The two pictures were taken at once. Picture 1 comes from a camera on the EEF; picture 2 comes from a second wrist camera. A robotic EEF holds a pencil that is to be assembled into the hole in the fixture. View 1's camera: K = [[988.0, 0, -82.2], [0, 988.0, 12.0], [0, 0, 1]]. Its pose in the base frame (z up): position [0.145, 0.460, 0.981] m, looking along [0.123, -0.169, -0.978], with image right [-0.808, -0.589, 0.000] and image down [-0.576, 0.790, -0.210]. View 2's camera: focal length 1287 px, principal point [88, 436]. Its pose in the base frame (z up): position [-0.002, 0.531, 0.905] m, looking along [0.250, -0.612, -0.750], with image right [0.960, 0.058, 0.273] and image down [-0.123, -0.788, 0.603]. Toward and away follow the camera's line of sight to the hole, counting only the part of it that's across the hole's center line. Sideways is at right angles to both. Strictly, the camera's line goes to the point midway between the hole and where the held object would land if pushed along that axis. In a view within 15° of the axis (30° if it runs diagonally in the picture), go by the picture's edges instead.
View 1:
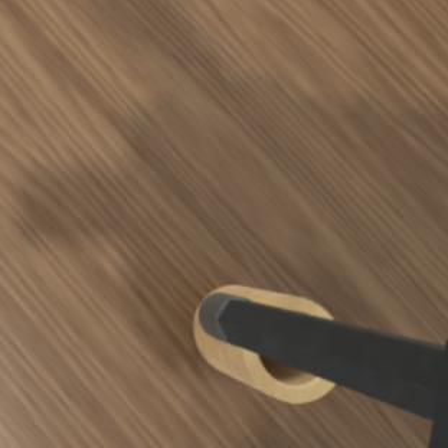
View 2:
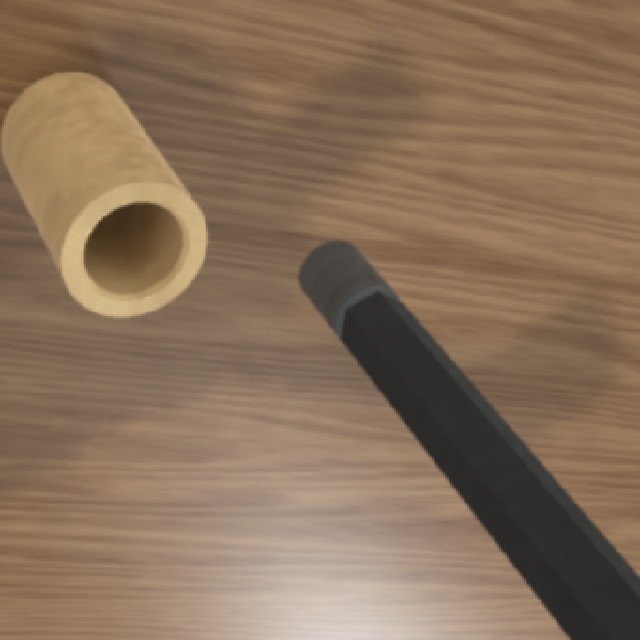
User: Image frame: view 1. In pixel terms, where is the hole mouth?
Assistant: [293, 349]

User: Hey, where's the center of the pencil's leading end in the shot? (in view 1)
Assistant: [219, 315]

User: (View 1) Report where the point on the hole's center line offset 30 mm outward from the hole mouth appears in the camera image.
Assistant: [348, 367]

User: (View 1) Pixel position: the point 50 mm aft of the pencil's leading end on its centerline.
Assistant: [309, 343]

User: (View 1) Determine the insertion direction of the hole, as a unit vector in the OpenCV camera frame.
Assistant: [0.00, 0.21, 0.98]

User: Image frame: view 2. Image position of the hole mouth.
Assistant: [135, 251]

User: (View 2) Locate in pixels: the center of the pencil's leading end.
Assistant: [327, 266]

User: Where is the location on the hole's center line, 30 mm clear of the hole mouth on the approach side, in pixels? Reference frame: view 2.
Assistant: [200, 360]

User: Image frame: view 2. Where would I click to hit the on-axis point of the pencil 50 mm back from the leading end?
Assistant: [504, 484]

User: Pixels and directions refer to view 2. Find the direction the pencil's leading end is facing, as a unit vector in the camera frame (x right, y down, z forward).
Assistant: [-0.27, -0.60, 0.75]

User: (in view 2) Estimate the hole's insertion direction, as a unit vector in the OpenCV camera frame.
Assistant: [-0.27, -0.60, 0.75]

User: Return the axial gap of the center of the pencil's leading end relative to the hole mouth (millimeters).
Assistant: 18 mm

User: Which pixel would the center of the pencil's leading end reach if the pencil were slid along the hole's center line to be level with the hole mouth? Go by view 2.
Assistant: [278, 207]

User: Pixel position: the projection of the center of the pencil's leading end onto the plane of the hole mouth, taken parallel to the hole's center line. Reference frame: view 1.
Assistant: [196, 308]

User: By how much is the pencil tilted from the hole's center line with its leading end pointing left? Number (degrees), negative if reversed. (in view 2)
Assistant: 0

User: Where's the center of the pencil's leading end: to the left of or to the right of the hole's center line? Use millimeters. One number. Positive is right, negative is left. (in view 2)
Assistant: 22

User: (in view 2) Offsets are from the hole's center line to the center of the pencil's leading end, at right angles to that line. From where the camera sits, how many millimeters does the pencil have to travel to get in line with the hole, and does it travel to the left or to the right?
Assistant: 22 mm, to the left
